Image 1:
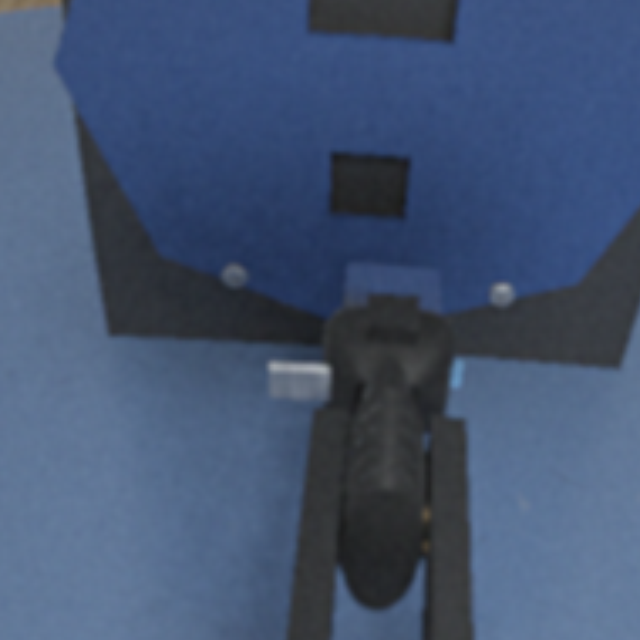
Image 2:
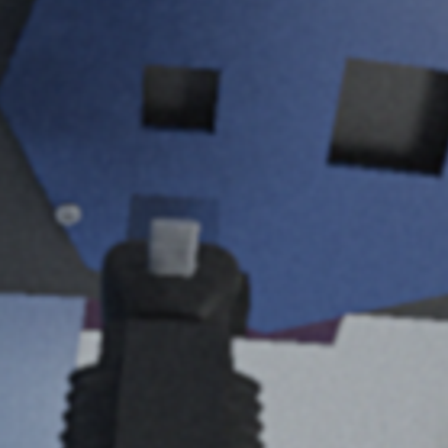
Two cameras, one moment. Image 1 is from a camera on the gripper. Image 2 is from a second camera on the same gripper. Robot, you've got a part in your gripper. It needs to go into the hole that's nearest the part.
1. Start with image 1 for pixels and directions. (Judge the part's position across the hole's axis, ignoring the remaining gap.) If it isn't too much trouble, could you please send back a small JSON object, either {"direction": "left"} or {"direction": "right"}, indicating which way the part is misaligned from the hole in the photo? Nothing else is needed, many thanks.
{"direction": "right"}
